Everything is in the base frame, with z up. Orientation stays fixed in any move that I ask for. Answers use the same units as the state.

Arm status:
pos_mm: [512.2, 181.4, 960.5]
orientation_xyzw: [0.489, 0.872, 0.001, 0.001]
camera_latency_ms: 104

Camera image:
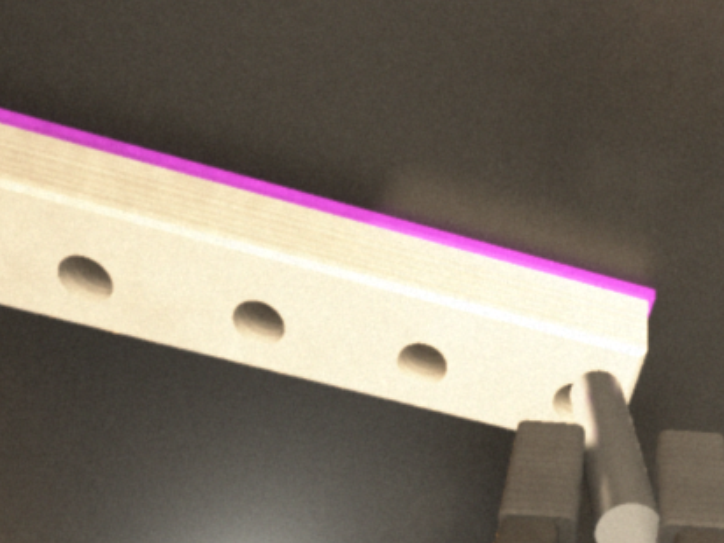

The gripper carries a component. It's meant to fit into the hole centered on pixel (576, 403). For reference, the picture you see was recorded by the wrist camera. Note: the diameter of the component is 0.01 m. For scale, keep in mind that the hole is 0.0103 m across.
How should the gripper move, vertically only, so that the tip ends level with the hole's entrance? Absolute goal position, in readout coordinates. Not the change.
[512.2, 181.4, 945.1]

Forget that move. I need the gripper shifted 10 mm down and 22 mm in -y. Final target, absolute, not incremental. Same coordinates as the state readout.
[512.2, 159.4, 950.5]
